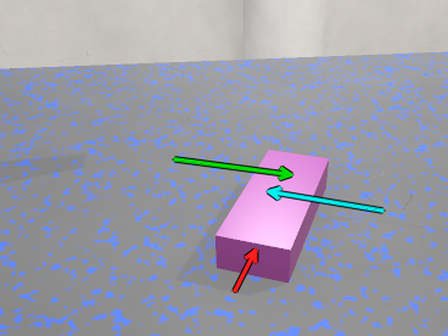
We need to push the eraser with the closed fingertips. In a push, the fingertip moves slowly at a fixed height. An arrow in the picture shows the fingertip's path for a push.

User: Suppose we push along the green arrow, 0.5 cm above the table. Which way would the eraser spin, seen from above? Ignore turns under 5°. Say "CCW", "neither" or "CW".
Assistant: CW
